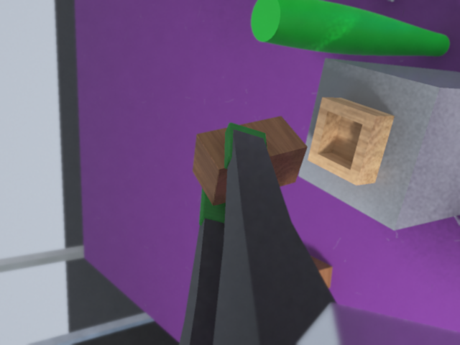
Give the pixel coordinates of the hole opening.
(338, 139)
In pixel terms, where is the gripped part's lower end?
(288, 149)
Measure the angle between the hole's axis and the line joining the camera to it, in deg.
41.7 degrees
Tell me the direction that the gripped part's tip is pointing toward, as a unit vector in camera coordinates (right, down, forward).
[0.89, -0.23, 0.40]
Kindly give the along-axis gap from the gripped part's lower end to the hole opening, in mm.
29 mm
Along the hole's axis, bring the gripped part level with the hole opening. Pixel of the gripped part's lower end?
(337, 146)
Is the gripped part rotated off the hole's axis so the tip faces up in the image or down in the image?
Up
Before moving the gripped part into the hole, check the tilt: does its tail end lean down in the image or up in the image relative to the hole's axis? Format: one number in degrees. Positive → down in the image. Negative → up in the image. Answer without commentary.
9.4
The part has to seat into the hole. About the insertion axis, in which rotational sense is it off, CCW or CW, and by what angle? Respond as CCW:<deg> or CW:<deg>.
CW:20.4
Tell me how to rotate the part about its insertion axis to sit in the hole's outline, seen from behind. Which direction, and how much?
Counterclockwise, 20.4 degrees
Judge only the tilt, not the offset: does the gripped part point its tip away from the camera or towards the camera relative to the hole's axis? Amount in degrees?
Towards, 9.9 degrees
